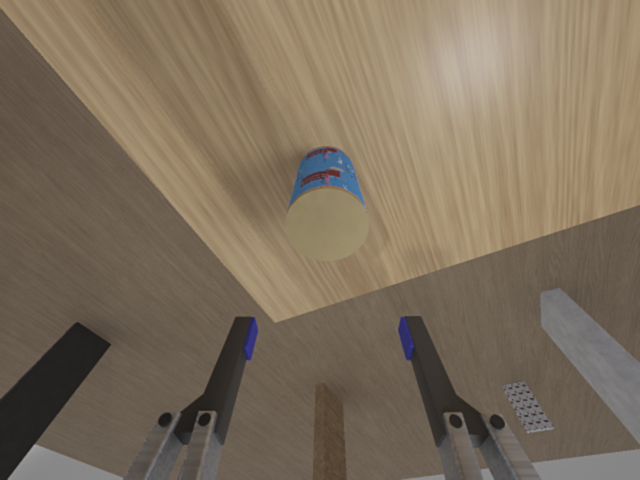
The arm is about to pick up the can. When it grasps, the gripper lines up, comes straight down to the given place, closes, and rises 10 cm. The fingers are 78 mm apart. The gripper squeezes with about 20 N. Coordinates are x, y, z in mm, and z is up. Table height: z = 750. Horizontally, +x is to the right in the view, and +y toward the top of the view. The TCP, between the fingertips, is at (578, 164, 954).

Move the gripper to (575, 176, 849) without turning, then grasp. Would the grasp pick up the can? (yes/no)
yes

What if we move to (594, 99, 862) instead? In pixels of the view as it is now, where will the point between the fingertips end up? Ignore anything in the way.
(342, 290)

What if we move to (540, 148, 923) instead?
(272, 300)

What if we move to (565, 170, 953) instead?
(303, 313)

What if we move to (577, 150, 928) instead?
(325, 305)
